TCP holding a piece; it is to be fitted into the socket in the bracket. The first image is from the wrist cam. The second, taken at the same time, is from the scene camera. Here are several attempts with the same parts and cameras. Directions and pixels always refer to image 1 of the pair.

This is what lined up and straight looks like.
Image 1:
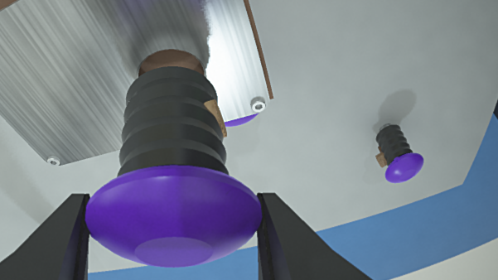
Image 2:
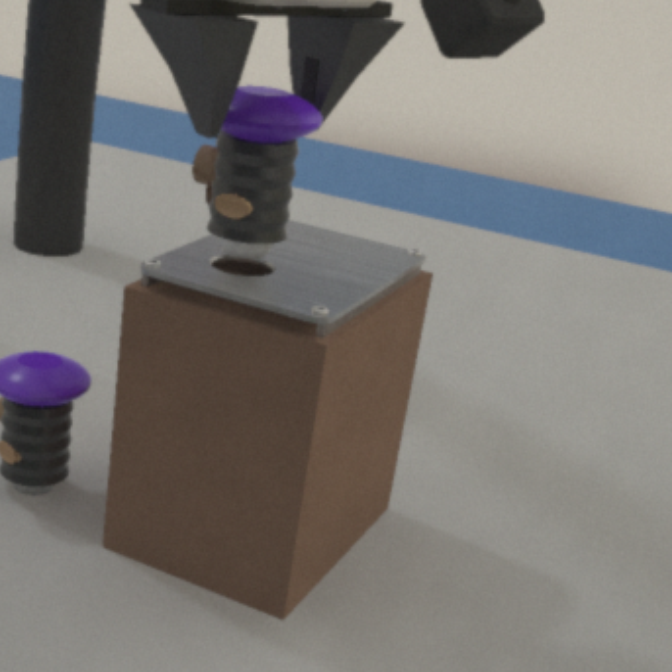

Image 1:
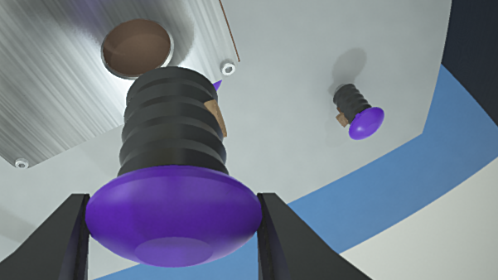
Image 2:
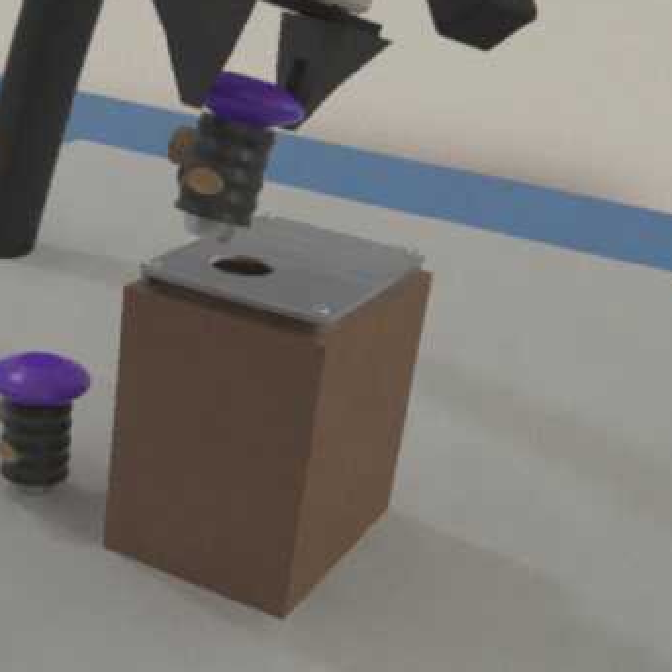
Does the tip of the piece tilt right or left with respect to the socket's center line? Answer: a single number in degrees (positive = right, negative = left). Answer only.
12
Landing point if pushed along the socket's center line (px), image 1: (165, 72)
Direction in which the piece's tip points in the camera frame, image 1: [0.01, -0.75, 0.66]

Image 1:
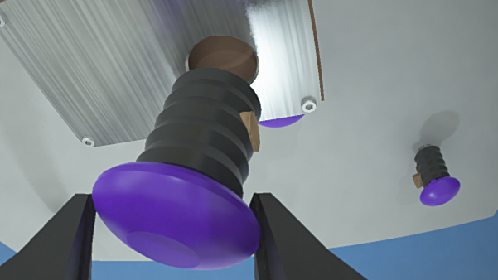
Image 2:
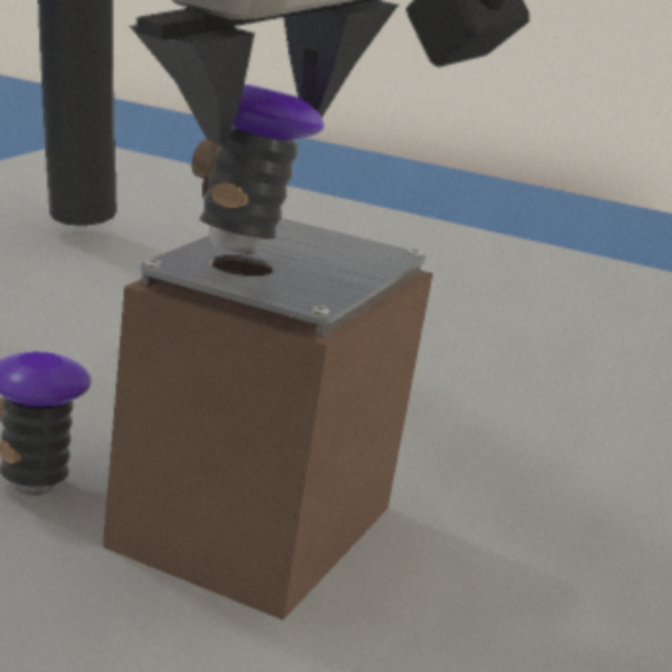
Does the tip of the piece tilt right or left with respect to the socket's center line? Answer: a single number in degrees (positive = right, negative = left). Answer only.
10
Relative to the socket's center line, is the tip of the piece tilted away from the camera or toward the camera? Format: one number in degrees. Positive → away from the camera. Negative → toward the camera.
0
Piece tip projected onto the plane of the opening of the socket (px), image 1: (220, 81)
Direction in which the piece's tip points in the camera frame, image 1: [0.33, -0.73, 0.60]

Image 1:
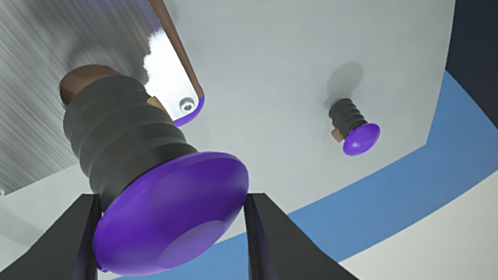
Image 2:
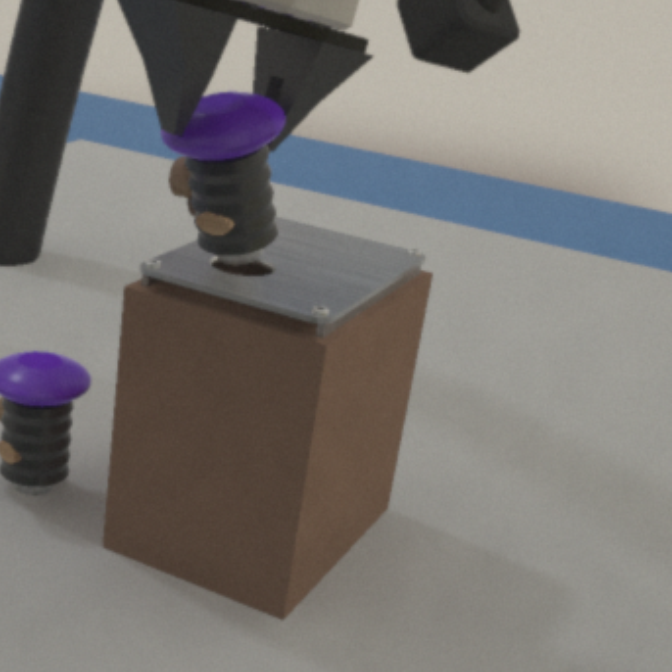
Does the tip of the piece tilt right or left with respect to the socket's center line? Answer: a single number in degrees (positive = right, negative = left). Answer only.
-18
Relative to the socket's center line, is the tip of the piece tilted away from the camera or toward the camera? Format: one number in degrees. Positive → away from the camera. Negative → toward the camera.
3
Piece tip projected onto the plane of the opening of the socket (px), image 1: (98, 93)
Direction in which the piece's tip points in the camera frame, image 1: [-0.47, -0.64, 0.61]

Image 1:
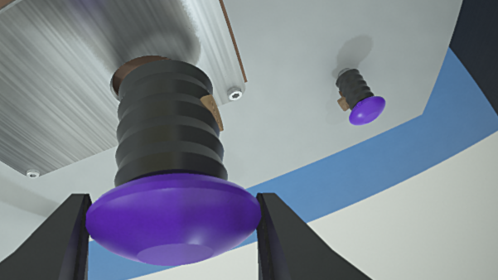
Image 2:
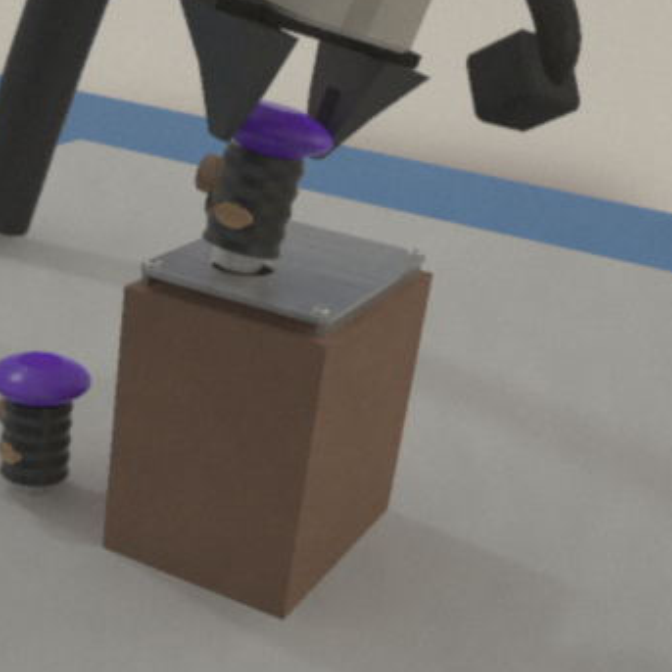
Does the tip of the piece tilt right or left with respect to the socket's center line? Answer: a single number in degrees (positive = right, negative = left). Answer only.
8
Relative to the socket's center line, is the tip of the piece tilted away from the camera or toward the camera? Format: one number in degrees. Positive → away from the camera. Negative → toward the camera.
4
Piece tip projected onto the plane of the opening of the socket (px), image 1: (164, 75)
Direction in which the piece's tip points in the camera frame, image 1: [-0.03, -0.81, 0.58]

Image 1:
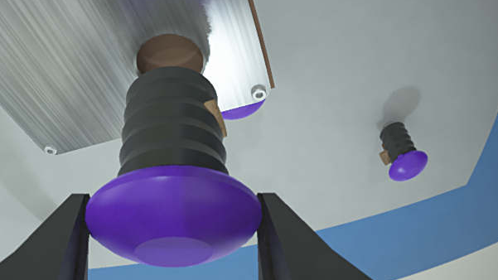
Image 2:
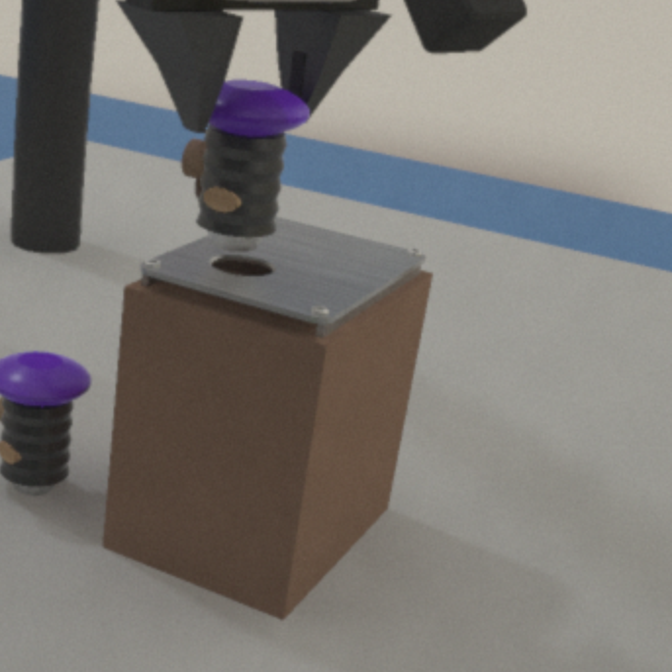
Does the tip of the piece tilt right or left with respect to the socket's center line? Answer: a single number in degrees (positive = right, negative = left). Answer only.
-1
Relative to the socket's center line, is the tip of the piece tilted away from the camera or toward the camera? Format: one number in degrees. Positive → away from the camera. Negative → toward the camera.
0
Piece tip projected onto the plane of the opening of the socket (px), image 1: (171, 76)
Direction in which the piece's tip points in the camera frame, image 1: [0.01, -0.75, 0.66]
